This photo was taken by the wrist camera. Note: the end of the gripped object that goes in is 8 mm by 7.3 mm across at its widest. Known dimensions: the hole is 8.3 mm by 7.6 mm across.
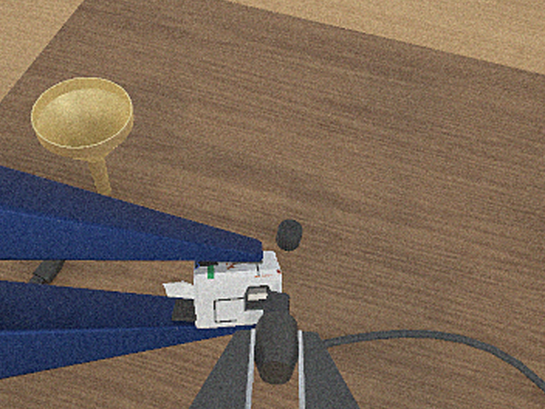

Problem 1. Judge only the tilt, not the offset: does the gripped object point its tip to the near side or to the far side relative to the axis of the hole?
Near side
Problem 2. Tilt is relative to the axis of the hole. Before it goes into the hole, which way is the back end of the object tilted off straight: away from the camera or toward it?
The back end is tilted 8° away from the camera.
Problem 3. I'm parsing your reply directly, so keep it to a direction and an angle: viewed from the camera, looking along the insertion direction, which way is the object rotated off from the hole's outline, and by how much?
clockwise 14°
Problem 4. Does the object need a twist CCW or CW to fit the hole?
It needs a 14° twist CCW.
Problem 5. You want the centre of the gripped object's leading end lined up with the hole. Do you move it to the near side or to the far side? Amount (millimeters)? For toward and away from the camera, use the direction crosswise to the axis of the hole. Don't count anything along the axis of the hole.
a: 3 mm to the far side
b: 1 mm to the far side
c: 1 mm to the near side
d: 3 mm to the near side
b
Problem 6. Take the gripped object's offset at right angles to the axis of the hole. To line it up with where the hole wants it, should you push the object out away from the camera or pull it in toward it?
Push out
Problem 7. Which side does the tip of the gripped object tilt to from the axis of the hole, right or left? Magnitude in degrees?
Right, 11°
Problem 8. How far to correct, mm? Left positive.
6 mm
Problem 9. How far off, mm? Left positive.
-6 mm
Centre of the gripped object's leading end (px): [277, 300]
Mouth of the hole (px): [258, 297]
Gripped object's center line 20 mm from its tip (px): [276, 344]
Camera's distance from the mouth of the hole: 19.0 cm
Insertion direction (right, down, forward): [-0.15, -0.25, 0.96]
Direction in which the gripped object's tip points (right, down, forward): [0.01, -0.41, 0.91]
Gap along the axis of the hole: 7 mm
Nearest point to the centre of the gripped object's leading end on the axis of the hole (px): [260, 308]
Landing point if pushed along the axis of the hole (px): [274, 289]
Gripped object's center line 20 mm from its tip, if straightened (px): [287, 334]
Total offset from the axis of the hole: 6 mm
